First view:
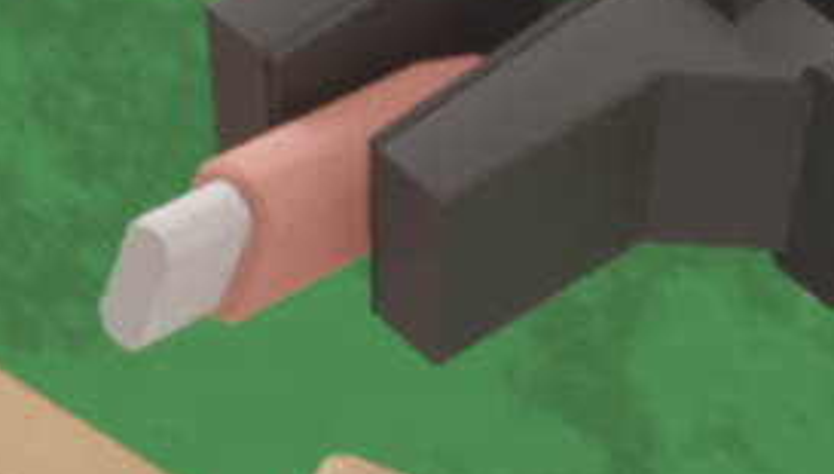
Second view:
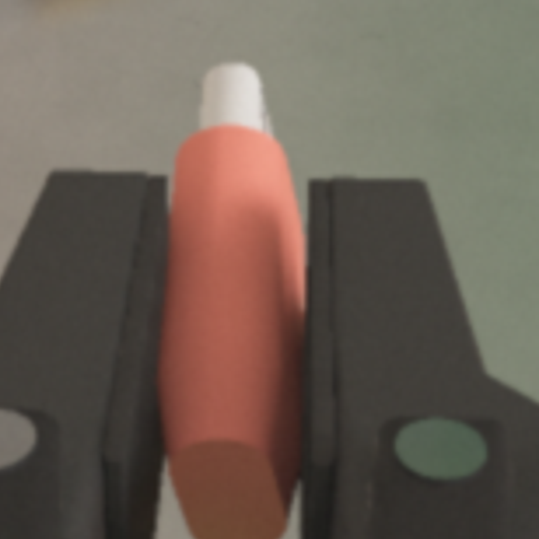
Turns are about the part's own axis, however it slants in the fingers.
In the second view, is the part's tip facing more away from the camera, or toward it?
away

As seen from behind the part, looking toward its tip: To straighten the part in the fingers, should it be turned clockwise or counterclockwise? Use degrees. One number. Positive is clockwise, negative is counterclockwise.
11

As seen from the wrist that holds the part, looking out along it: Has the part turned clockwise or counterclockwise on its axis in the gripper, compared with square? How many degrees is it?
counterclockwise, 11 deg
